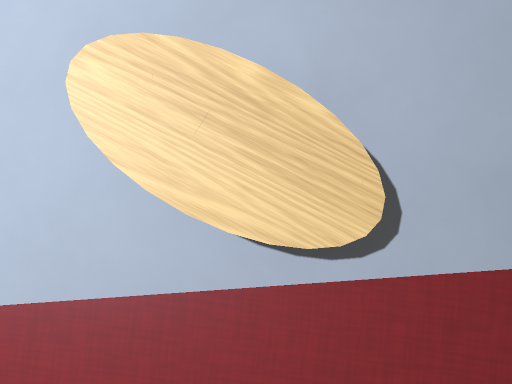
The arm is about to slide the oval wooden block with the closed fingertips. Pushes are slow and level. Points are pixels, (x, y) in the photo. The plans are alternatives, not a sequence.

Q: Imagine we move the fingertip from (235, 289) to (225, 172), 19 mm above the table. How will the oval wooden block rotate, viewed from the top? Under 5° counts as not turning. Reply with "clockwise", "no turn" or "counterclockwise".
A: no turn

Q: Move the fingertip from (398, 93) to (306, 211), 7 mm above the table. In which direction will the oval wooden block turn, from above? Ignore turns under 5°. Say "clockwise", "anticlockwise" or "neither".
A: clockwise

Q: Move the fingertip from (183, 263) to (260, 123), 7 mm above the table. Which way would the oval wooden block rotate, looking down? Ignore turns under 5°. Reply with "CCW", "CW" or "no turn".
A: CCW

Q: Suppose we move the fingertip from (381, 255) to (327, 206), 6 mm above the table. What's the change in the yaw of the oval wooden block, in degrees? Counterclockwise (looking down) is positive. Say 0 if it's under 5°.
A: 0

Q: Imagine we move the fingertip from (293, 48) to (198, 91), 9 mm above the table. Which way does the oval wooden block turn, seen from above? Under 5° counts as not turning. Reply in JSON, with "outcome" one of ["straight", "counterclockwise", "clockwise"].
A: {"outcome": "counterclockwise"}
